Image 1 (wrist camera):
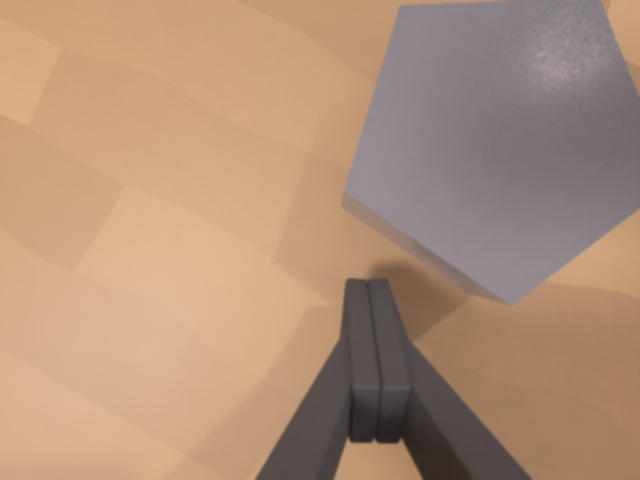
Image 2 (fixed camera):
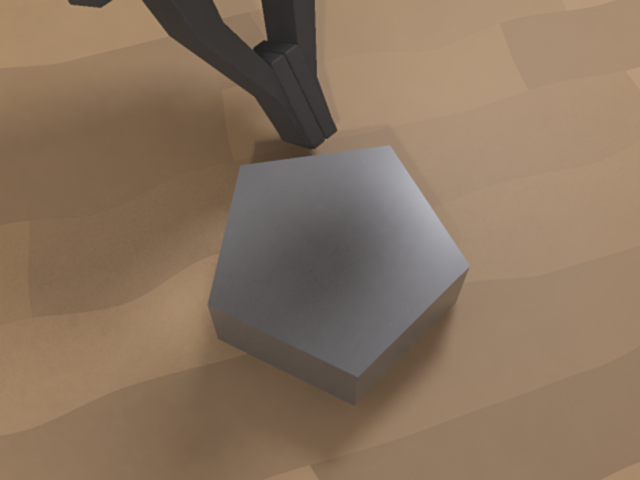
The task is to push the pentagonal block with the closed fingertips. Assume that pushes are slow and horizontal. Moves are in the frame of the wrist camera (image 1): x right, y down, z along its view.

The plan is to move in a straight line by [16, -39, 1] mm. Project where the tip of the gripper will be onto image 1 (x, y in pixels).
[418, 170]

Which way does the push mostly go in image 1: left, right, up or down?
up

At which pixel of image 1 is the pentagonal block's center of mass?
[479, 151]

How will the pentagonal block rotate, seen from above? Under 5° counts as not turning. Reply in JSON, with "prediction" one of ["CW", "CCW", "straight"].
{"prediction": "CW"}
